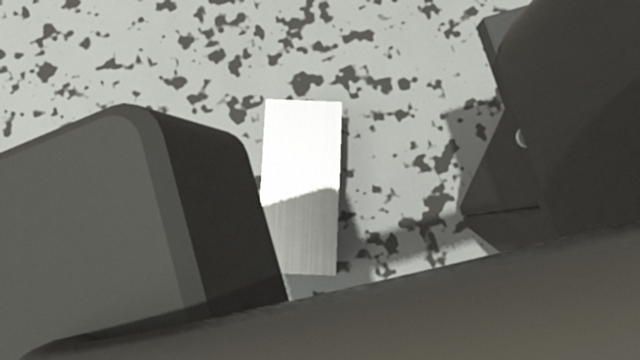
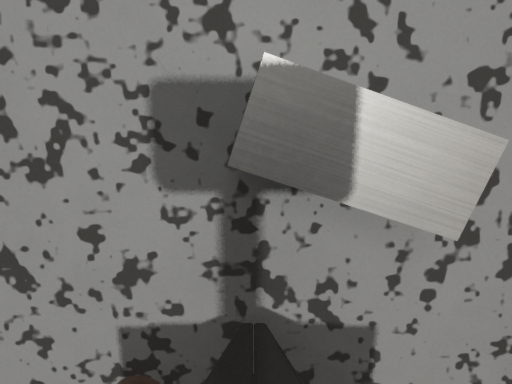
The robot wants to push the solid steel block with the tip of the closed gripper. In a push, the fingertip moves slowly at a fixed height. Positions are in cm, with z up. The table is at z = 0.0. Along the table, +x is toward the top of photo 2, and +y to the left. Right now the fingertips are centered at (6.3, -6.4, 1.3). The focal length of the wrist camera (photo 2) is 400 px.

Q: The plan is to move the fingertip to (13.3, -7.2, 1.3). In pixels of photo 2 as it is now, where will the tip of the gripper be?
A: (278, 123)

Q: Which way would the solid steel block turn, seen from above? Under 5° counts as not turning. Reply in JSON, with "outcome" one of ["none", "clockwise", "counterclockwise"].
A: {"outcome": "clockwise"}

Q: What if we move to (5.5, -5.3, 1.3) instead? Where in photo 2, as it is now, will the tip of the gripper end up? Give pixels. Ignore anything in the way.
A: (221, 352)
